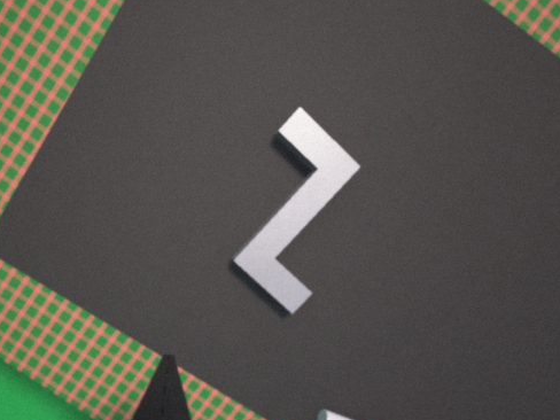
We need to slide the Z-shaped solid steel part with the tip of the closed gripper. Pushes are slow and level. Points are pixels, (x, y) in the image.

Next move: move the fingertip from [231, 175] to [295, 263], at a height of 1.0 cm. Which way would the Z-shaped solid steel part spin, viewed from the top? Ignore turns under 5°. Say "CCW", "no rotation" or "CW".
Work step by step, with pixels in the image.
In the image, it goes mostly down.
The center of mass is at [293, 214].
The push's line passes left of the center of mass.
Pushing down, left of the center of mass, turns it counterclockwise.
Answer: CCW
